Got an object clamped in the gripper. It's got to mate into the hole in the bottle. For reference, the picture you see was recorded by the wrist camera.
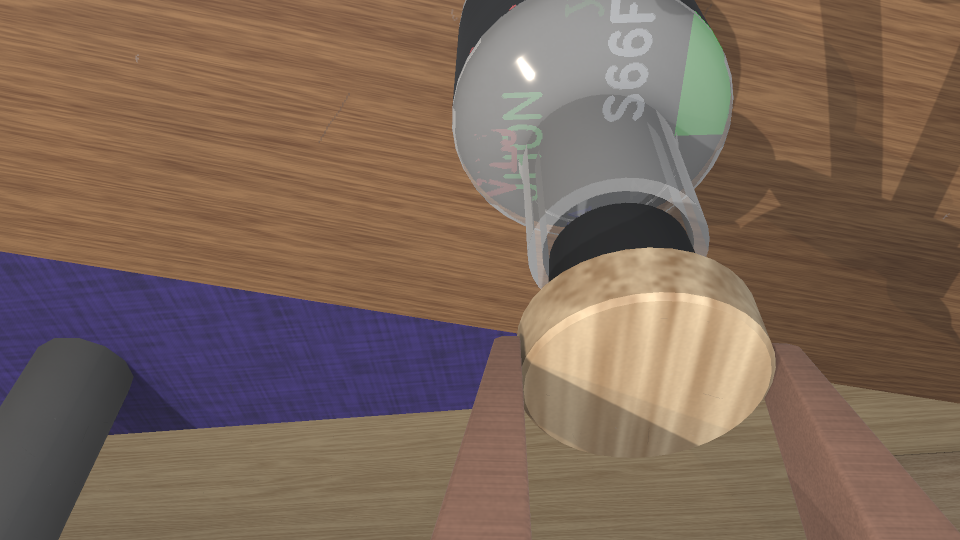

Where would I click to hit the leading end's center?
(619, 259)
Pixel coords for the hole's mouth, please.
(617, 252)
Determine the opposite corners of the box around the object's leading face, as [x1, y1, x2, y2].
[549, 203, 690, 308]
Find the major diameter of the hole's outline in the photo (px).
152 px
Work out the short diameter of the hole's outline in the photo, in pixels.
113 px
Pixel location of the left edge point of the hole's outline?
(544, 268)
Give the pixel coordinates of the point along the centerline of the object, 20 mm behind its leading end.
(632, 323)
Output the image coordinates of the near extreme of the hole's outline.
(605, 193)
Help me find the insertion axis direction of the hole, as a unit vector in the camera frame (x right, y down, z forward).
[0.01, -0.66, 0.75]
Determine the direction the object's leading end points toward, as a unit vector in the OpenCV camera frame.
[0.02, -0.66, 0.75]
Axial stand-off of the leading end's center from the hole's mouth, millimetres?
2.3 mm
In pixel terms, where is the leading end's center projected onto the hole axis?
(618, 259)
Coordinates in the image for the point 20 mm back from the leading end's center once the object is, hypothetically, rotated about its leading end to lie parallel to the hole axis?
(632, 323)
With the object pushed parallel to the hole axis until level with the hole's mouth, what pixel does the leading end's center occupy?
(617, 252)
